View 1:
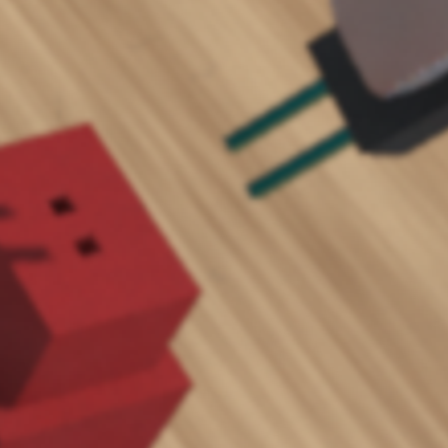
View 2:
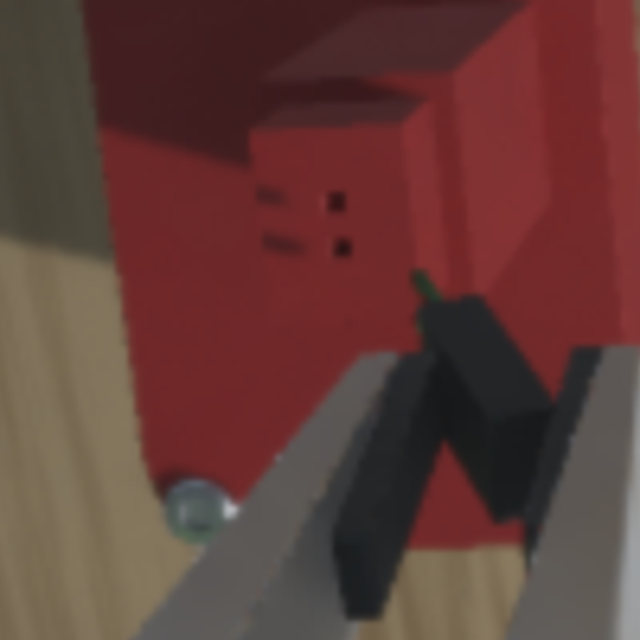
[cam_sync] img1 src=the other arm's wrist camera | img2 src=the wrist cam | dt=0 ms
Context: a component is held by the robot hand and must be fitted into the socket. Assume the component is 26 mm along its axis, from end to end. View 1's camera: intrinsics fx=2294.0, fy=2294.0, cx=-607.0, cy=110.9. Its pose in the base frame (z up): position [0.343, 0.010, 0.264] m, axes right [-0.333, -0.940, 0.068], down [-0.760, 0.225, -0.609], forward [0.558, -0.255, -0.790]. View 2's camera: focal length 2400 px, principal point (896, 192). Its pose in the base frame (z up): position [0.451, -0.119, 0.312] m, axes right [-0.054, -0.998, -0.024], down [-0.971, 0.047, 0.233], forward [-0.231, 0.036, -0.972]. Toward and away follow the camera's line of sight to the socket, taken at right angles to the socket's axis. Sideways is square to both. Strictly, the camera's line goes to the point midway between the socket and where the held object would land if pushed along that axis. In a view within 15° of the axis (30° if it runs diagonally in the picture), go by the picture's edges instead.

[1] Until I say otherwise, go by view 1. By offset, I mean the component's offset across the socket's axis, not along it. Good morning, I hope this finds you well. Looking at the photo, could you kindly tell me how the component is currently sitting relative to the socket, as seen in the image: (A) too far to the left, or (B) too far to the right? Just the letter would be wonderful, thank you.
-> B

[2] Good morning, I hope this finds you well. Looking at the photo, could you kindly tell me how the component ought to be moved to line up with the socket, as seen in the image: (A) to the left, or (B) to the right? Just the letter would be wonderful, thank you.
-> A

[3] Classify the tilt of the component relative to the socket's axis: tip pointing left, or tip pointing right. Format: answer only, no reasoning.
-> left

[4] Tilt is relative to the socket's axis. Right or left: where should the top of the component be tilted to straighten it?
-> left

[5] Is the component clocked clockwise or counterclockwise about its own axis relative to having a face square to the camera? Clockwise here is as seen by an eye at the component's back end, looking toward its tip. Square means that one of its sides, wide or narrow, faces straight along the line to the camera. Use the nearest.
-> clockwise
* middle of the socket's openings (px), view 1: (72, 224)
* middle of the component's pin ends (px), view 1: (240, 168)
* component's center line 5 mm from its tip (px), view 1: (302, 131)
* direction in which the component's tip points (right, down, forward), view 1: [-0.53, 0.49, 0.69]
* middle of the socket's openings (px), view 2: (336, 225)
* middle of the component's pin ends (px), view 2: (419, 298)
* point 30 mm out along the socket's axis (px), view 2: (215, 343)
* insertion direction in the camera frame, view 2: [0.02, -0.23, 0.97]
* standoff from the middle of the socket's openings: 8.2 mm
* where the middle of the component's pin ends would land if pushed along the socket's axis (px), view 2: (442, 268)
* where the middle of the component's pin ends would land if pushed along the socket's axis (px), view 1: (197, 239)

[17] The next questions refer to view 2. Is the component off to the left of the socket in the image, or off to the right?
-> It's off to the right.

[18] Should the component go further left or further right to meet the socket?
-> left
